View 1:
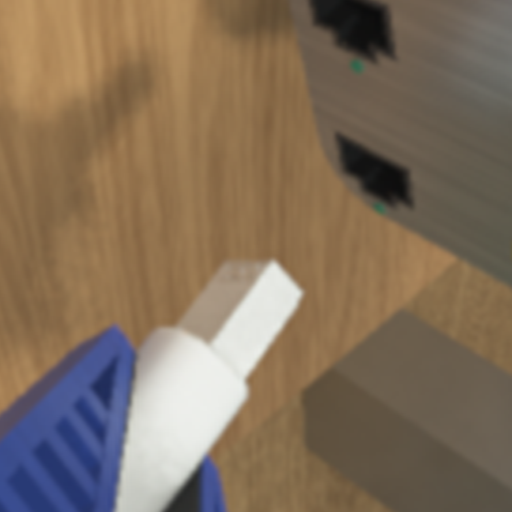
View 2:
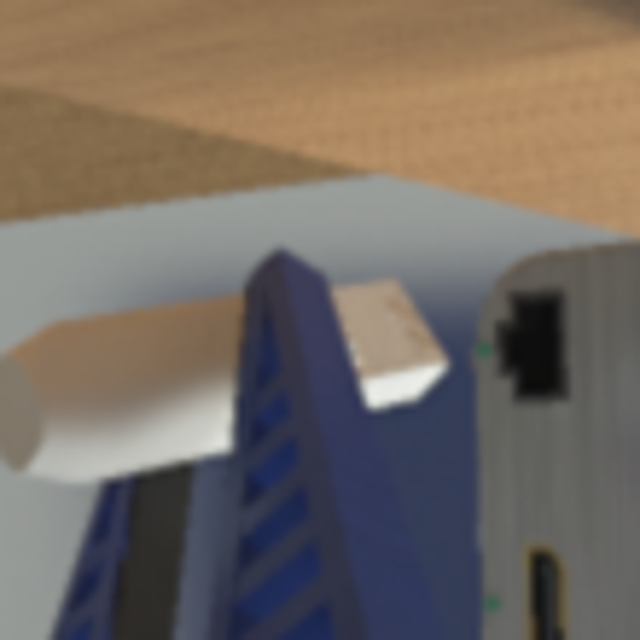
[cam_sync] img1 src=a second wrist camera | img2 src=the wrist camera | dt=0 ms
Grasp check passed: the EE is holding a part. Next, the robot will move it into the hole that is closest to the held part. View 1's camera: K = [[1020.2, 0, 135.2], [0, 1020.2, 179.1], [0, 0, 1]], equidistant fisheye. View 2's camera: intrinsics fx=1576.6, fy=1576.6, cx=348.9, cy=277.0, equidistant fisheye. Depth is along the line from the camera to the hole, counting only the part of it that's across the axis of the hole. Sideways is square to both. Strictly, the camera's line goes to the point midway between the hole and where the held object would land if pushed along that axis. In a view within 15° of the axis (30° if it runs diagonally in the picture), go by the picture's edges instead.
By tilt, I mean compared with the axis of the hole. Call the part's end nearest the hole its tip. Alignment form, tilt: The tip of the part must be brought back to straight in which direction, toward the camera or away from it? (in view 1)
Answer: The tip must be brought back 3° toward the camera.

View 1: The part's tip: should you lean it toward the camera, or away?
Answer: toward

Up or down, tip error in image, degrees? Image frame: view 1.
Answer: Up 9°

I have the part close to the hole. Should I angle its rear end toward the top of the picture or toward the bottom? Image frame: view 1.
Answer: Top

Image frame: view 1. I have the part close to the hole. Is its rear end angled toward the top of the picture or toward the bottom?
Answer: Bottom

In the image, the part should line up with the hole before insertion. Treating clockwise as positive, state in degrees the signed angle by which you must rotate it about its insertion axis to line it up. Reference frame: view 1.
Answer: +33°

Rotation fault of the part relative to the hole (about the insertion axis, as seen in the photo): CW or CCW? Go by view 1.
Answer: CCW
